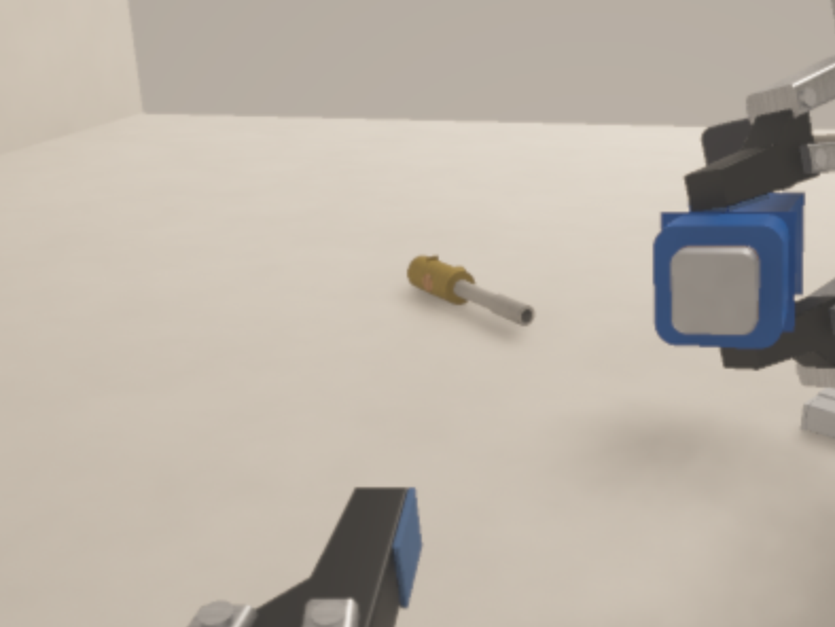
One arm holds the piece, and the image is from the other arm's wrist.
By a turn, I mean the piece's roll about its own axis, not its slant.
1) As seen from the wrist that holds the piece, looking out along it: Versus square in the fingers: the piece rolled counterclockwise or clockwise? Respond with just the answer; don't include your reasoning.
Counterclockwise
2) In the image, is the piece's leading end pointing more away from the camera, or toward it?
Toward
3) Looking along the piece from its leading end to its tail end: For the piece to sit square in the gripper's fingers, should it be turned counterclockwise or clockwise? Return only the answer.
Counterclockwise
